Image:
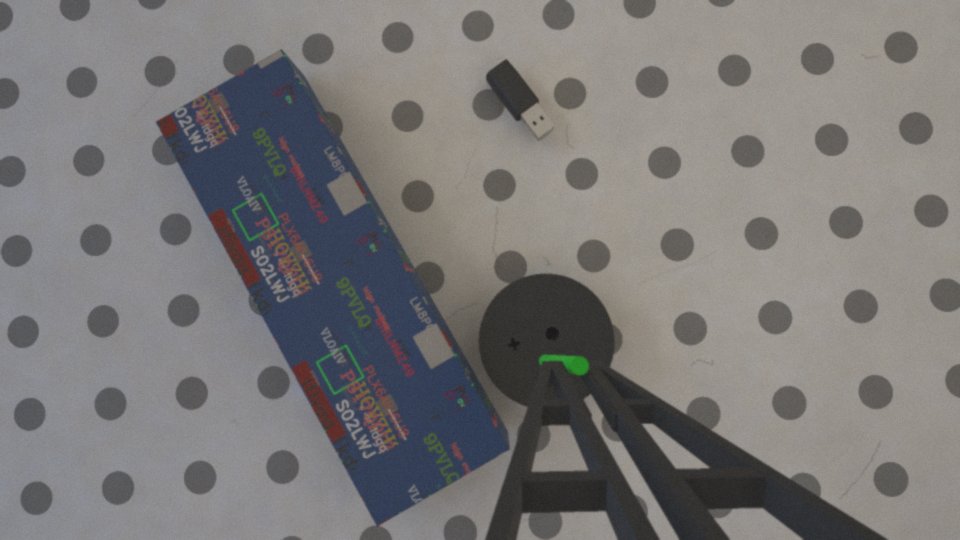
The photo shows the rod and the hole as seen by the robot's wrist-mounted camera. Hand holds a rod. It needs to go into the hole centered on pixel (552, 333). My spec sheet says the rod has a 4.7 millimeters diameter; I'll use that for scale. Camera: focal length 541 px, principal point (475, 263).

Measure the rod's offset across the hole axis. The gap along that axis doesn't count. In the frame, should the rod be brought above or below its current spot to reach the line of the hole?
Above
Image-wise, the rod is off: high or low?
Low
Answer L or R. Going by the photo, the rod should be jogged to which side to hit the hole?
R
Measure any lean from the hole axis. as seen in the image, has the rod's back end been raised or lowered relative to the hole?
it's been raised.
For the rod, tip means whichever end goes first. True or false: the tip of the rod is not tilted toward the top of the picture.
True
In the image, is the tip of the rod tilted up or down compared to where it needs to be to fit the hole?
down
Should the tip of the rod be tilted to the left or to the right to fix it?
The tip should be tilted to the right.
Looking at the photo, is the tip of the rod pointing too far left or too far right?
It's pointing too far left.
